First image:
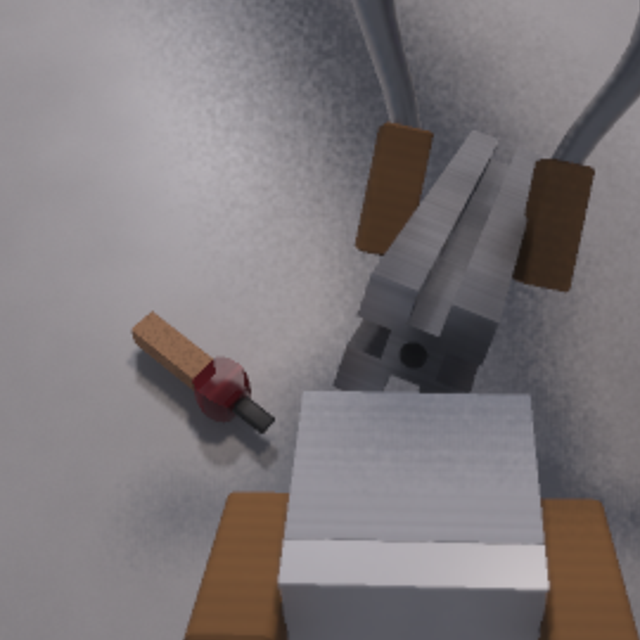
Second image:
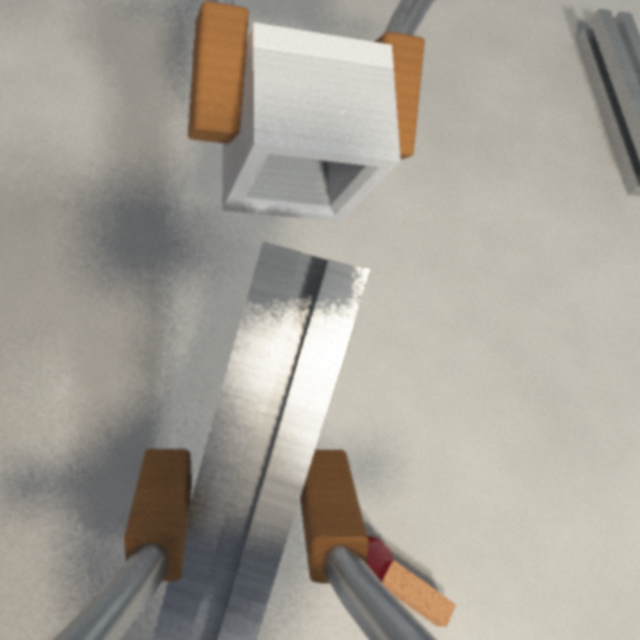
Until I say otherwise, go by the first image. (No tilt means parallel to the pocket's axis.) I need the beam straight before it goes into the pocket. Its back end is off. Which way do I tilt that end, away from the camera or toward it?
Toward the camera.

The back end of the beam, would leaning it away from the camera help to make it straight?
No

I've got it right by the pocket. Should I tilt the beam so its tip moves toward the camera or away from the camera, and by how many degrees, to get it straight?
Tip away from the camera, 24°

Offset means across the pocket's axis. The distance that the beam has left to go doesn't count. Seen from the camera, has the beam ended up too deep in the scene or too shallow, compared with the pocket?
Too shallow

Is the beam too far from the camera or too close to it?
Too close to the camera, by 3 mm.

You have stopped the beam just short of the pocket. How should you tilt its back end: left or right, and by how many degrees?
Left, 10°

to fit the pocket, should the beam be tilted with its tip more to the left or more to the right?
right
